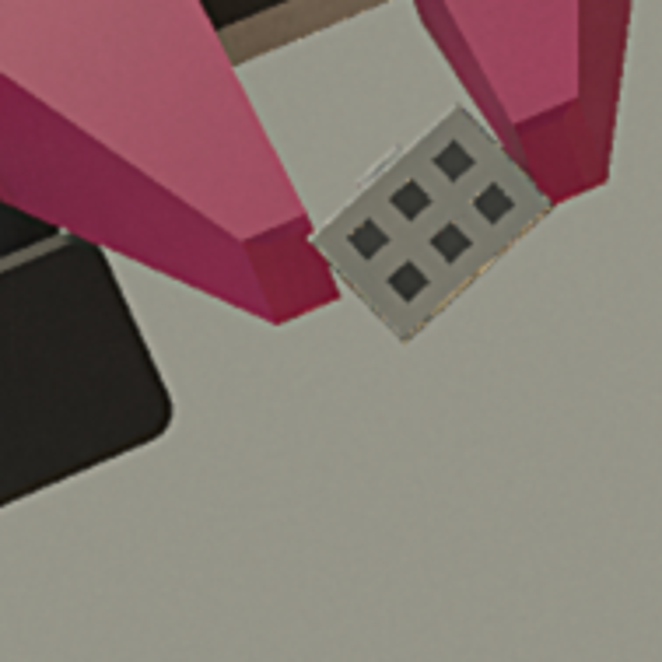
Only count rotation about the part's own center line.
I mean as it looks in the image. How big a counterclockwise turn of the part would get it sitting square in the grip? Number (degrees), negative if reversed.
-19
